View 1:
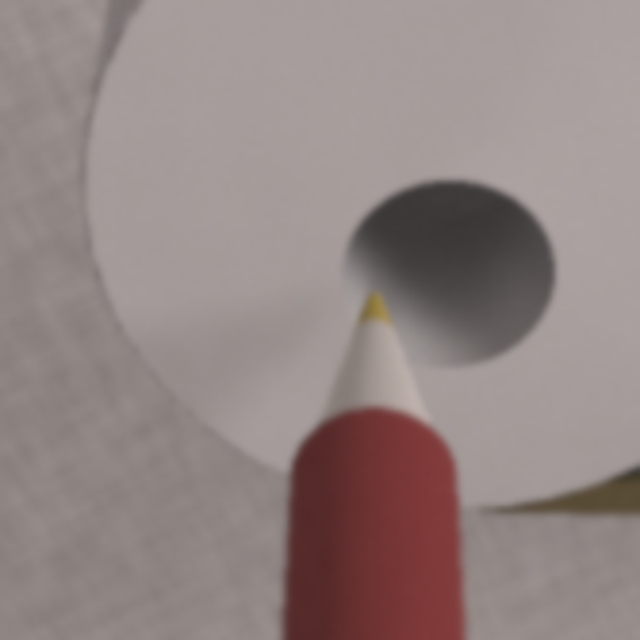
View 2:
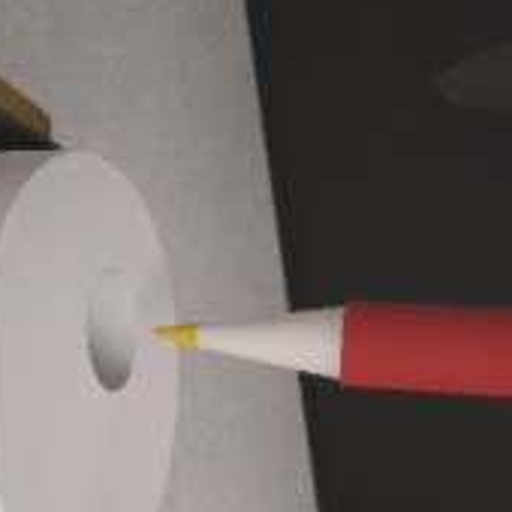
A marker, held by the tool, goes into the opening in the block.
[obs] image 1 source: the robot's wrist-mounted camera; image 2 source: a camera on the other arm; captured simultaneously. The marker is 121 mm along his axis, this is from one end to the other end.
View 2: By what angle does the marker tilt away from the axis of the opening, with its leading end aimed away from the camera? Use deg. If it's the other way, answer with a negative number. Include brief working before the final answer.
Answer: If it were straight, the marker would be seen about 70° from end-on
It's seen about 71° from end-on
Its back end leans 71 - 70 = 1° away from the camera, so its leading end points toward the camera
Final answer: -1
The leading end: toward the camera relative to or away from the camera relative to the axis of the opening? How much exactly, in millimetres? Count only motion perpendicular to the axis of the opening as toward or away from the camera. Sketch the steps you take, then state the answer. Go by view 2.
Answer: View 2: leading end at (154, 332), opening at (114, 330)
View 1: leading end at (373, 298), opening at (448, 275)
Let g be the gap along the axis, d the offset away from view 2's camera, and s the offset downward in view 2
s ≈ 0.2 mm
In view 2 it looks 6.4 mm out along the axis: 0.92 g + 0.4 d = 6.4
In view 1 it looks -6.6 mm across the axis (right is positive): -1.0 d + 0.05 s = -6.6
Solving: g = 4.1 mm, d = 6.6 mm
Final answer: 6.6 mm away
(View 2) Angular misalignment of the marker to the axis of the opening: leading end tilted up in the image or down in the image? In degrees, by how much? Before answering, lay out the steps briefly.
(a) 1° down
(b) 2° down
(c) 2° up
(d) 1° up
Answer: Leading end at (154, 332)
50 mm back along its center line: (470, 350)
If it were straight, that would be at (471, 337)
The difference has a component of 13.1 px down in the image
At about 6.68 px/mm, that's 13.1 / 6.68 = 2.0 mm
Its back end leans asin(2.0 / 50) = 2° that way, so its leading end points up in the image
Final answer: c
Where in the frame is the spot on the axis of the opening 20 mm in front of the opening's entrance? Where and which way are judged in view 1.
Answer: (457, 392)
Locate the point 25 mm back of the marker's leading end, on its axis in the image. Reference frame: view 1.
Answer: (373, 442)
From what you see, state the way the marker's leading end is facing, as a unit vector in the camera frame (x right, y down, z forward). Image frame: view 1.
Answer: [0.02, -0.49, 0.87]
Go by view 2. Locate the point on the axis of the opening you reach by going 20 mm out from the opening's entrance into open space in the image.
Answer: (241, 332)
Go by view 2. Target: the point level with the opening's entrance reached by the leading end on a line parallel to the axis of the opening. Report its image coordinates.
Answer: (130, 331)
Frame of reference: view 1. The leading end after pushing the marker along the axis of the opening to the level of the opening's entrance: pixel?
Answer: (373, 276)
